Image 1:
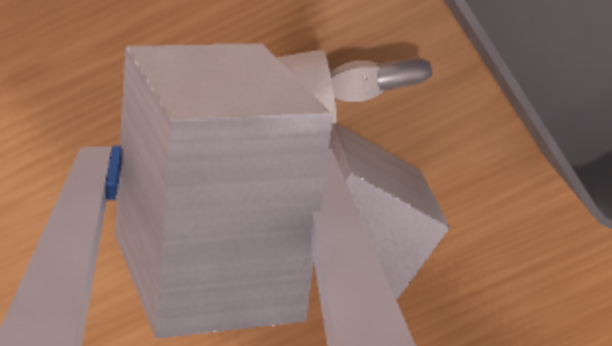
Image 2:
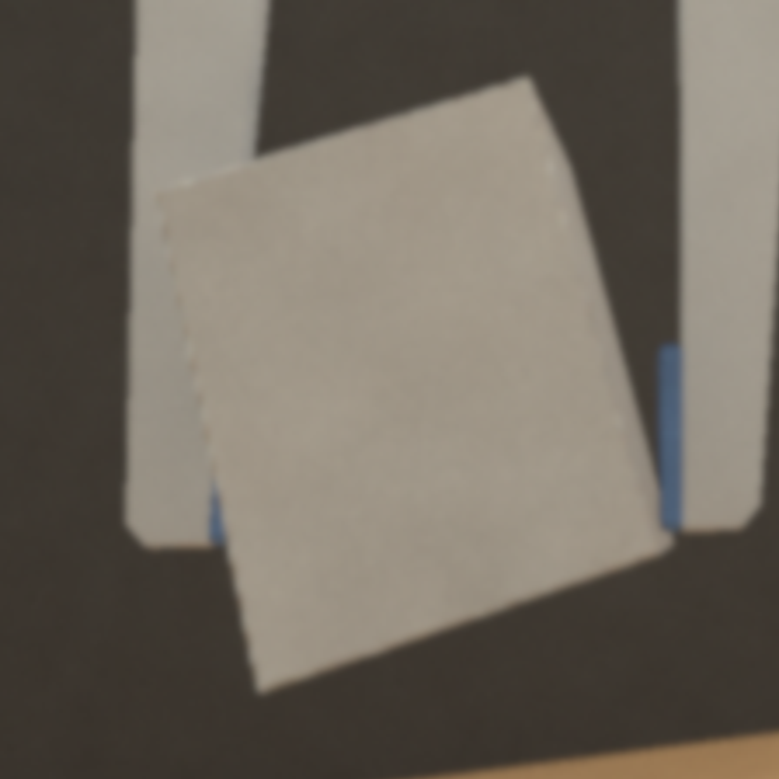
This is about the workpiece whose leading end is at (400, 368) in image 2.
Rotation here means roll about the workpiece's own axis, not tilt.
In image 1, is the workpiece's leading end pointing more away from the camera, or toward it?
toward

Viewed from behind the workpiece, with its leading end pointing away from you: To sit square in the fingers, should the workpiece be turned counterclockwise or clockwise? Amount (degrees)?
counterclockwise, 16.5°

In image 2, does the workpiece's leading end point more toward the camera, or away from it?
toward
